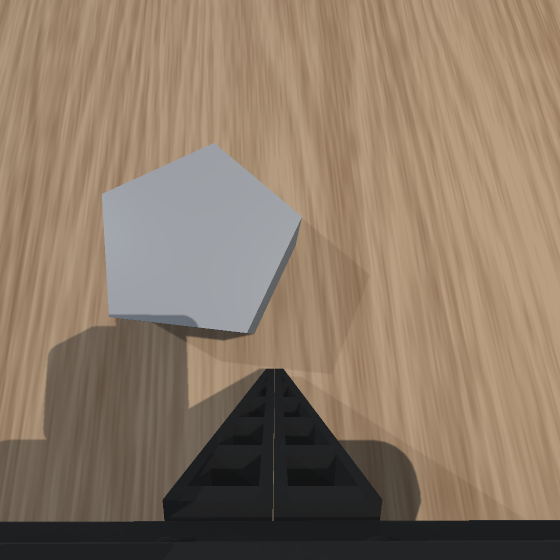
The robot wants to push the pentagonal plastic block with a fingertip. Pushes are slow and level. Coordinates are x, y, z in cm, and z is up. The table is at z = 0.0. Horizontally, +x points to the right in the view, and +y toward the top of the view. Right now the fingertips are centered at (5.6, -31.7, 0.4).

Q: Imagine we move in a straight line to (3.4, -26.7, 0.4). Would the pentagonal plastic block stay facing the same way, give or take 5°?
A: No.
